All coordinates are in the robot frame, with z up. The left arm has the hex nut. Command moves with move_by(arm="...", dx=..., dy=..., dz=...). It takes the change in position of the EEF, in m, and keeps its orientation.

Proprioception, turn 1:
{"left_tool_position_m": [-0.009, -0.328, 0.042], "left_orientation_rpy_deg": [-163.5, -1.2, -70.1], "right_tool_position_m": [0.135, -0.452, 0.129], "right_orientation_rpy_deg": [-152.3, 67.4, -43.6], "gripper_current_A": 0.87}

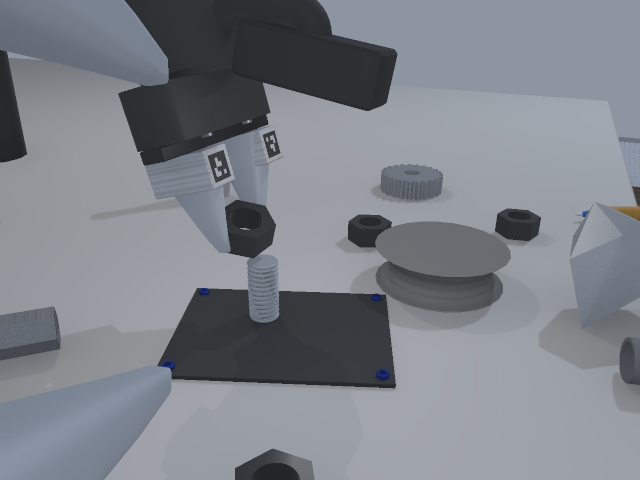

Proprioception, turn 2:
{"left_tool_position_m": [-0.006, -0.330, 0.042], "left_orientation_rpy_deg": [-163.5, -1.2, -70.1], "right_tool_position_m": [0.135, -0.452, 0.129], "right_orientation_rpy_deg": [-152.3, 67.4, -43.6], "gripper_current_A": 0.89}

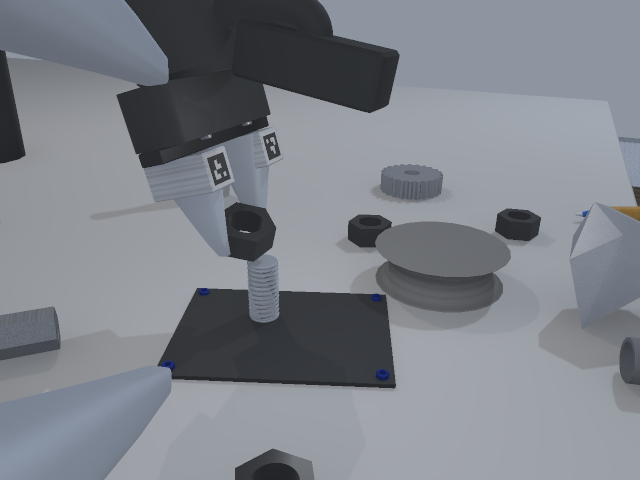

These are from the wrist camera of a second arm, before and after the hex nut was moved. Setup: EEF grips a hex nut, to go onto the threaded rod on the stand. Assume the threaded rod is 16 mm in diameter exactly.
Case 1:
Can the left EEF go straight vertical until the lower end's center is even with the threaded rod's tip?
move_by(arm="left", dx=0.000, dy=0.000, dz=-0.009)

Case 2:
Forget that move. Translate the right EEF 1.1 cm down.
move_by(arm="right", dx=0.000, dy=0.000, dz=-0.011)

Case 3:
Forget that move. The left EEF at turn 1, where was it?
[-0.009, -0.328, 0.042]
